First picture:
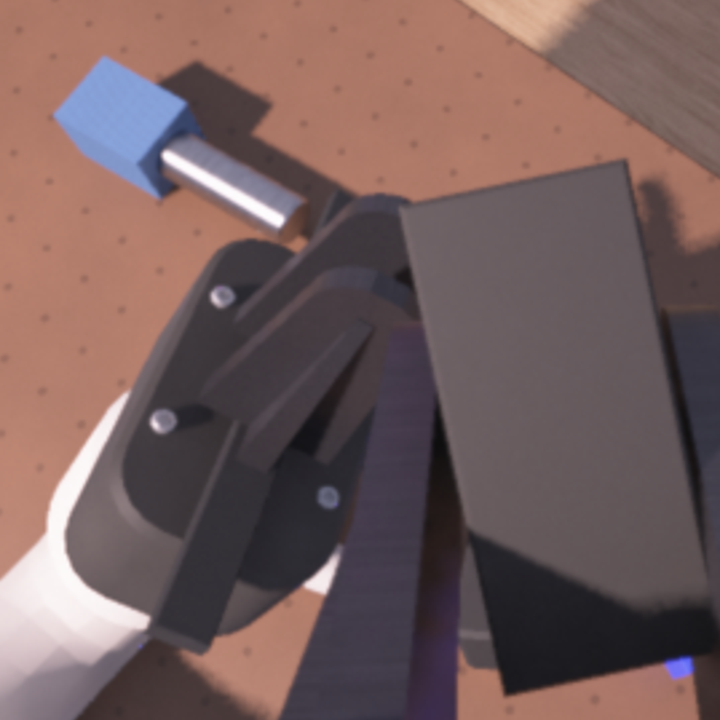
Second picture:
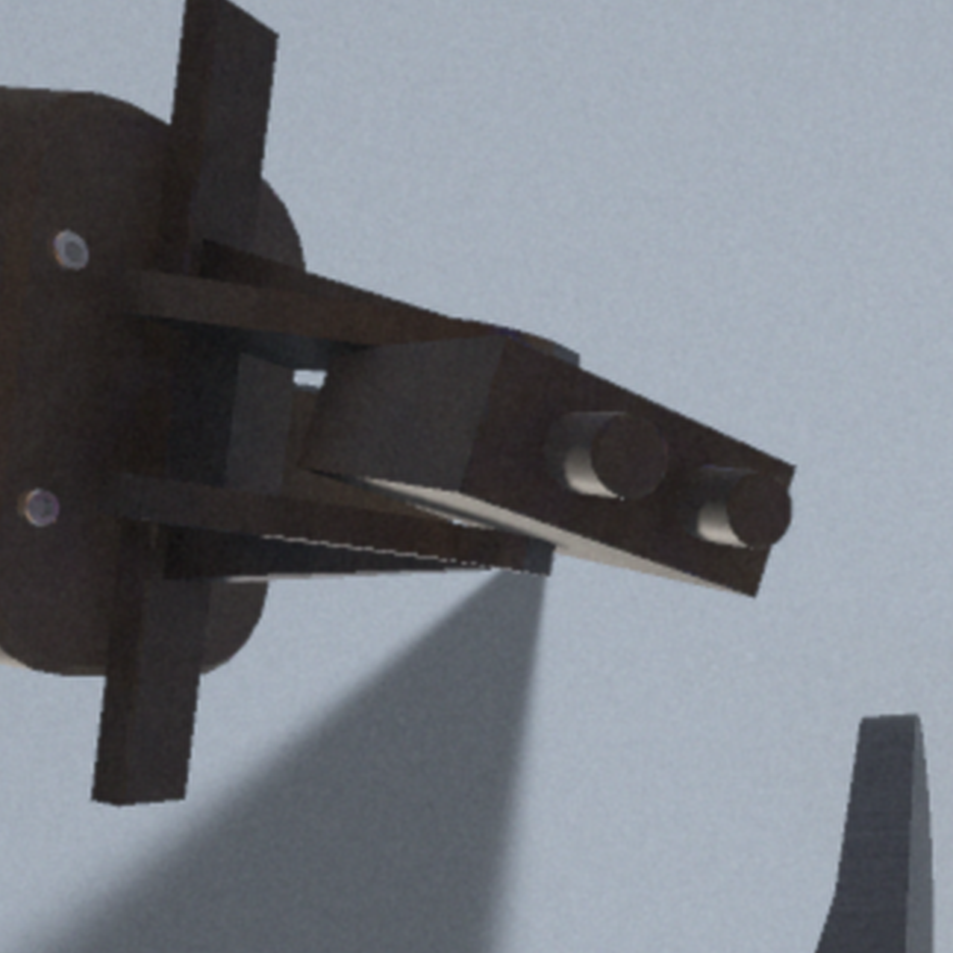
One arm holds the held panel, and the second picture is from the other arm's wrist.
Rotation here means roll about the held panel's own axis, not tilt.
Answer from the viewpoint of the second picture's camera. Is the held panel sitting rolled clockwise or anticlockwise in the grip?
Clockwise
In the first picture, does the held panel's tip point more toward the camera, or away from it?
Away
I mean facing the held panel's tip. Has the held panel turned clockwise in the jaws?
Yes
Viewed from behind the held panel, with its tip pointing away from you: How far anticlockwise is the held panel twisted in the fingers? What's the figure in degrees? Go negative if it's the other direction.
8.5
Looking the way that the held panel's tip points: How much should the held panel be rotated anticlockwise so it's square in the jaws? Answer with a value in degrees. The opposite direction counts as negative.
-8.5
